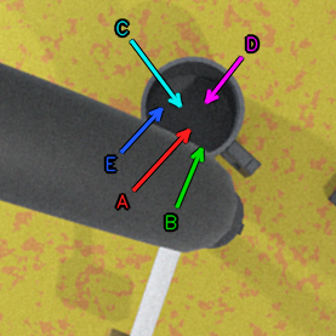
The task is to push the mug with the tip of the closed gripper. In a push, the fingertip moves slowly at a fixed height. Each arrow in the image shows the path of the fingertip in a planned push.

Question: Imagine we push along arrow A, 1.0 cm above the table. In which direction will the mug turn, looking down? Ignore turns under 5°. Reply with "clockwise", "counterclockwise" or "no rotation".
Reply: no rotation
